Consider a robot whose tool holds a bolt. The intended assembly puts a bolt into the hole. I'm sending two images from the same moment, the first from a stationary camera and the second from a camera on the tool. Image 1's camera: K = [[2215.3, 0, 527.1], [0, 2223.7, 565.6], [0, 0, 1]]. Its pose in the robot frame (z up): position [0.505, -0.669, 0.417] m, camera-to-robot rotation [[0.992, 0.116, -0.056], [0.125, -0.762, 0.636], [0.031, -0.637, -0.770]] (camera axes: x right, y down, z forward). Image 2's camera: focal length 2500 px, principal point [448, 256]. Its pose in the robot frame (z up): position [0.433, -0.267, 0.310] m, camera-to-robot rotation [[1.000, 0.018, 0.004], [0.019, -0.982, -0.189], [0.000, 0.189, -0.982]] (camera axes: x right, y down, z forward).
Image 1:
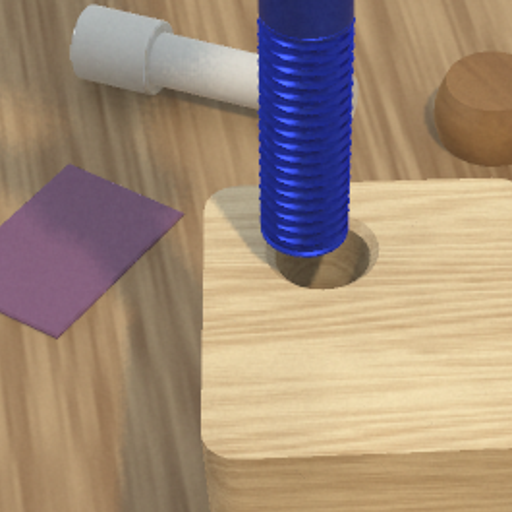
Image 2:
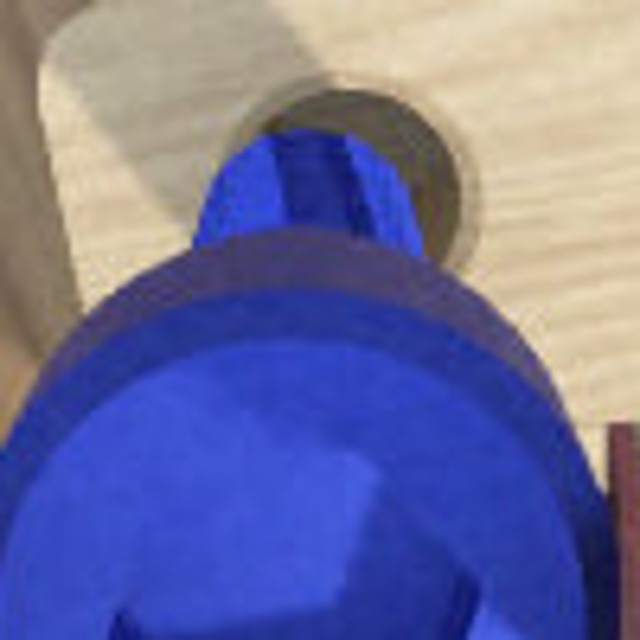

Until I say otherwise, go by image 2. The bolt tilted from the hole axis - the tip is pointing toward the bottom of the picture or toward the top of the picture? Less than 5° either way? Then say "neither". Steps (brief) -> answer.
Tip at [306, 233]
50 mm back along its center line: [302, 342]
If it were straight, that would be at [268, 359]
The difference has a component of 16.2 px toward the top of the picture
At about 13.67 px/mm, that's 16.2 / 13.67 = 1.2 mm
Its rear end leans asin(1.2 / 50) = 1° that way, so its tip points toward the bottom of the picture
Answer: neither
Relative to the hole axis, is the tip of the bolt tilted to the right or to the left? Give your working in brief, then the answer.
Tip at [306, 233]
50 mm back along its center line: [302, 342]
If it were straight, that would be at [268, 359]
The difference has a component of 34.6 px to the right
At about 14.02 px/mm, that's 34.6 / 14.02 = 2.5 mm
Its rear end leans asin(2.5 / 50) = 3° that way, so its tip points to the left
Answer: left
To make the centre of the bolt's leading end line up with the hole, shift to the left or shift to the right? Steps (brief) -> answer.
Tip at [306, 233], hole at [347, 204]
Gap along the axis ≈ 6.7 mm
Pushed straight in, it lands at [310, 220]
Its miss has a component of 37.2 px to the left
Scale that way ≈ 10.68 px/mm
Offset = 37.2 / 10.68 = 3.5 mm
Answer: right
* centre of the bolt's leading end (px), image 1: [304, 230]
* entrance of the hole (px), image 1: [322, 250]
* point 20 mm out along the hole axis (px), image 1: [318, 180]
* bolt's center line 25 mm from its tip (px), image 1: [305, 140]
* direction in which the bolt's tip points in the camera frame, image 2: [-0.05, -0.17, 0.98]
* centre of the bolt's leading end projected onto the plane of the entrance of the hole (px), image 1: [305, 252]
